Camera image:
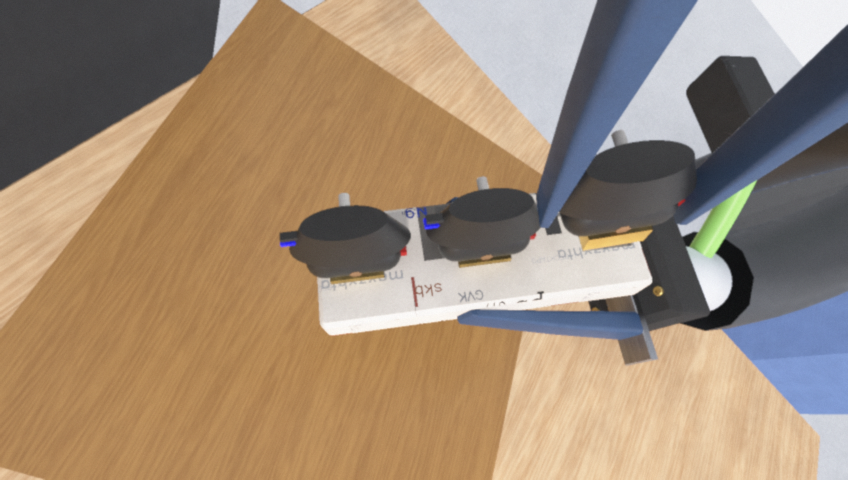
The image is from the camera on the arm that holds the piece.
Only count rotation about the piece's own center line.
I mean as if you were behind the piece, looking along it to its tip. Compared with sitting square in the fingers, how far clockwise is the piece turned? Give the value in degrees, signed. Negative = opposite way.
-6
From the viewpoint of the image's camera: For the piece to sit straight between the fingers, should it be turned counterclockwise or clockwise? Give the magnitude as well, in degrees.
6° clockwise
